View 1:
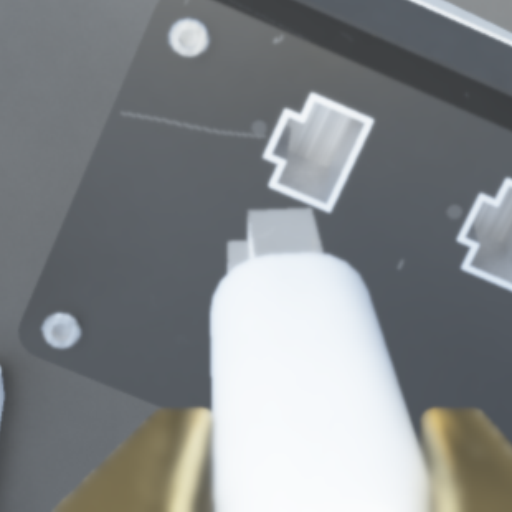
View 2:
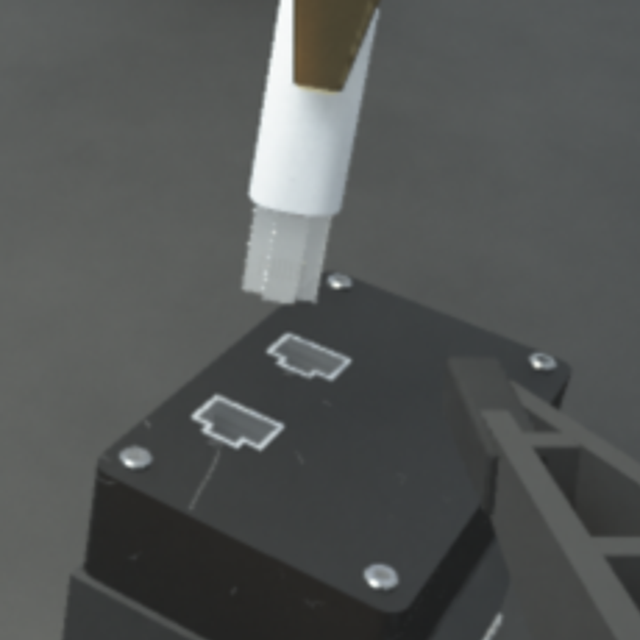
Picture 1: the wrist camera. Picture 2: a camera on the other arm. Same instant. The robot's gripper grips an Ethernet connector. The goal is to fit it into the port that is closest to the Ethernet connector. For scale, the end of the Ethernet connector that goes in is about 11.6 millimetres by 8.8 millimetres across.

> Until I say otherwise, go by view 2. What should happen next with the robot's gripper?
Tilt the Ethernet connector's rear end 7 degrees towards the camera, pivoting on its tip. Turn it 24 degrees clockwise, as seen from its rear end. Shift the Ethernet connector 2.6 mm left and 3.6 mm away from the camera. Then slide it straight in.
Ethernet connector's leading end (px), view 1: x=280, y=260
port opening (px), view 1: x=320, y=153
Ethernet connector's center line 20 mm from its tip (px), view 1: x=294, y=346
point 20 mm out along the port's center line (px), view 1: x=317, y=208
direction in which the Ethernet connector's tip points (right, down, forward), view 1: [-0.12, -0.19, 0.97]
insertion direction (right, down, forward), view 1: [0.00, -0.20, 0.98]
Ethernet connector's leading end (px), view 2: x=279, y=289
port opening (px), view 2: x=237, y=421
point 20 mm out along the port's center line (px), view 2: x=256, y=323
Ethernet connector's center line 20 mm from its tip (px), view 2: x=299, y=170
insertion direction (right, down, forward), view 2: [-0.13, 0.87, 0.47]
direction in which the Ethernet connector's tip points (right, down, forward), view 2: [-0.13, 0.92, 0.36]
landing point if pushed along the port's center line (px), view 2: x=250, y=436
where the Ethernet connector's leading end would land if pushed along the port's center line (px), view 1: x=292, y=171
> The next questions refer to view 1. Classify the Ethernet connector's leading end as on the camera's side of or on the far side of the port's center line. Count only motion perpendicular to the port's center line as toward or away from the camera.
far side
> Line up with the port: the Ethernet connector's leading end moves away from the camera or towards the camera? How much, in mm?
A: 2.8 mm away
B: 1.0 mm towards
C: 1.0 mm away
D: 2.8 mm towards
D
